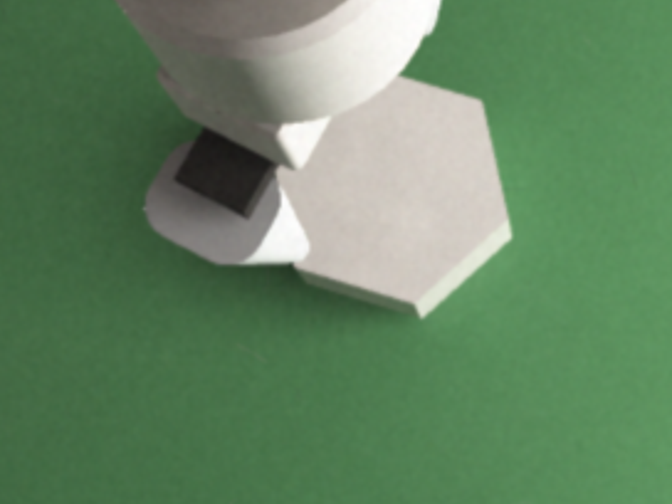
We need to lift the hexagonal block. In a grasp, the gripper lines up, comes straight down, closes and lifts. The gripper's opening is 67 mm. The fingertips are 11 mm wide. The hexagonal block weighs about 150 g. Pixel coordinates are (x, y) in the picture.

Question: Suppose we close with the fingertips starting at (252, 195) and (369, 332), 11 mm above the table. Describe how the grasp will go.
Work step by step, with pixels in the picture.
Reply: Way in: clear.
The fingers overlap it by 22 mm from their tips.
They meet a corner or a slope.
That's too steep for friction to hold.
Answer: It slips out as the fingers close.
